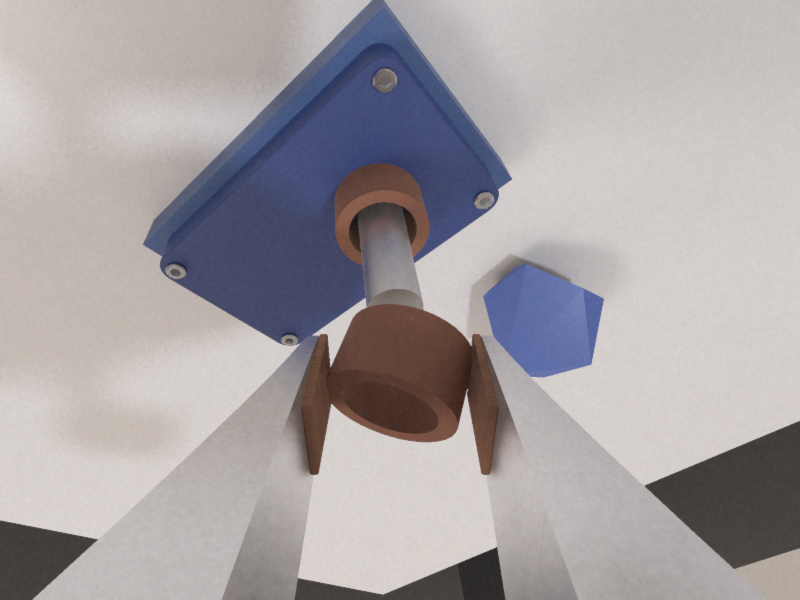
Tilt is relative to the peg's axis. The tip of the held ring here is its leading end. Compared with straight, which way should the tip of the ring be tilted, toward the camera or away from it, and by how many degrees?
Away from the camera, 6°

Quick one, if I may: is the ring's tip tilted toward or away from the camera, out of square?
Toward

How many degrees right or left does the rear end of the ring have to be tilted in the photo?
24° right.

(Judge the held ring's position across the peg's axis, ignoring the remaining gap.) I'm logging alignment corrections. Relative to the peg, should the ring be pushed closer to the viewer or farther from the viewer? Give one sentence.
It should be pushed farther from the viewer.

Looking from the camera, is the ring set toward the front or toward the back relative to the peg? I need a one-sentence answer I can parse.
It is set toward the front.

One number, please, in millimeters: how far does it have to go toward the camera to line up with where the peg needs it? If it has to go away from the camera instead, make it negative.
-3.8 mm

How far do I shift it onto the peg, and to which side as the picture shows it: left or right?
2.1 mm to the left
